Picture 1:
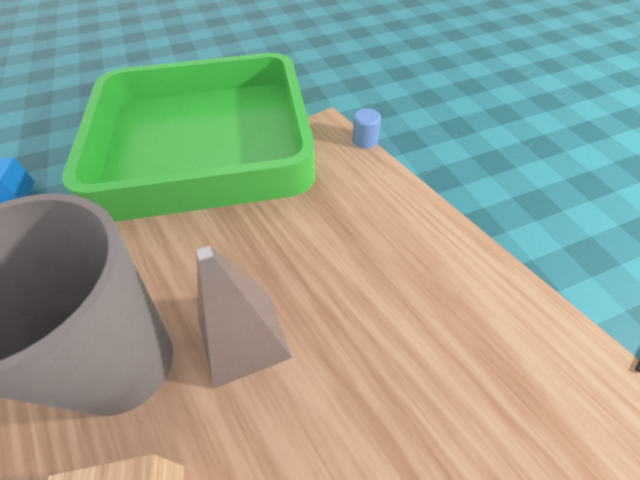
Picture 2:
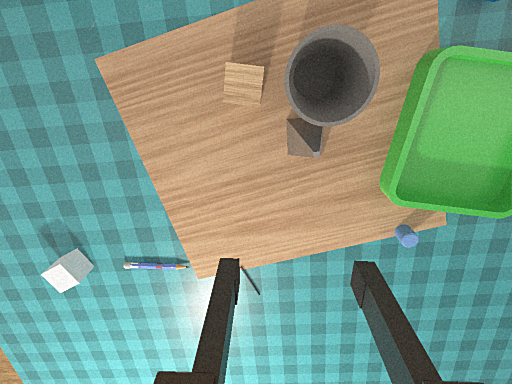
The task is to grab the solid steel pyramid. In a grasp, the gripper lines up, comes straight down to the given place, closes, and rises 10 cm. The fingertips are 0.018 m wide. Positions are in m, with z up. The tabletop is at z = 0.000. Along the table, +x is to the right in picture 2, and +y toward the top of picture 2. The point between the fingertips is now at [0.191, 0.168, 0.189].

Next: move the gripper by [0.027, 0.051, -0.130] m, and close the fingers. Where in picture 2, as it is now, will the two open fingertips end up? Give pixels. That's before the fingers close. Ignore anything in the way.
[278, 140] and [349, 141]

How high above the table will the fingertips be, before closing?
0.059 m

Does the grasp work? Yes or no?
Yes

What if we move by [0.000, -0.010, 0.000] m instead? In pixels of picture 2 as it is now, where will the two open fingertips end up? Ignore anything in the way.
[240, 283] and [349, 285]

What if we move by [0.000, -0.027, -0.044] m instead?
[245, 261] and [331, 263]

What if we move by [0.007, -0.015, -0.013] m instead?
[252, 275] and [353, 277]

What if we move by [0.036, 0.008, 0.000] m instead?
[299, 260] and [415, 262]

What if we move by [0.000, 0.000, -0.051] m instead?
[245, 227] and [333, 228]

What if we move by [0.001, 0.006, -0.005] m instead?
[241, 256] and [351, 259]

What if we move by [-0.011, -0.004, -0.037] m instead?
[229, 241] and [321, 243]

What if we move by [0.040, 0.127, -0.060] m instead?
[307, 45] and [417, 45]
